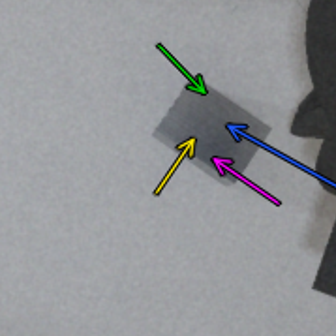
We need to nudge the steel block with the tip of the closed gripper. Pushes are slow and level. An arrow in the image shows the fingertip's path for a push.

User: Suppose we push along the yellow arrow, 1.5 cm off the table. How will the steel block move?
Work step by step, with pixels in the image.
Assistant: The push goes from (156, 193) to (193, 139).
In the image, it goes mostly up.
The center of mass is at (210, 132).
The push's line passes left of the center of mass.
Pushing up, left of the center of mass, turns it clockwise.
Answer: It slides, and turns clockwise by about 15° (seen from above).
